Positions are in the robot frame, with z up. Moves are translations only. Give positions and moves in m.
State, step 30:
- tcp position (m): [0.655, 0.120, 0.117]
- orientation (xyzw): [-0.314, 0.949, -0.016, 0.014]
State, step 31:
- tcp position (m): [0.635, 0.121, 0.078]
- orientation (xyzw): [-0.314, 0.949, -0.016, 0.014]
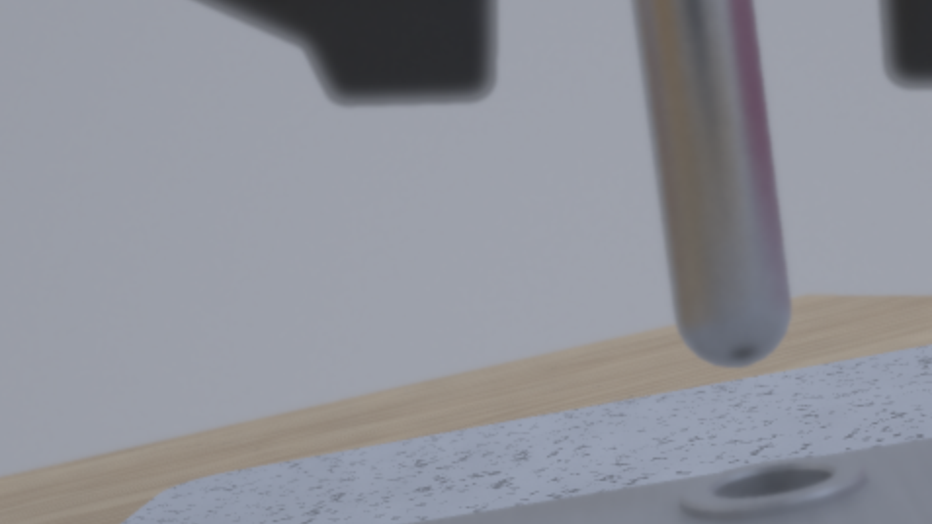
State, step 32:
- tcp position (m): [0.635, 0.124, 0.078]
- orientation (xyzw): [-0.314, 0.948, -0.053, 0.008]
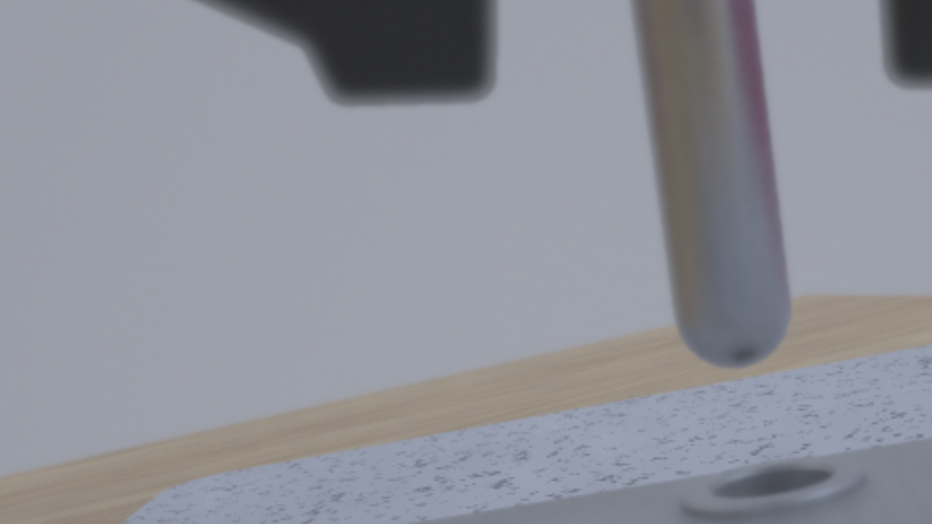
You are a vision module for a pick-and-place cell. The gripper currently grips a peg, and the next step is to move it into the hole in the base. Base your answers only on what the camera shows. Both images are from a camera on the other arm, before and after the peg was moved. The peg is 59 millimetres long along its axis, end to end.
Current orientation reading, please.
[-0.314, 0.948, -0.053, 0.008]

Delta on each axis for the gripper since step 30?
[-0.020, 0.004, -0.039]

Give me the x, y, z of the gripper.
[0.635, 0.124, 0.078]

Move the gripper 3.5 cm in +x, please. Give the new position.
[0.670, 0.124, 0.078]
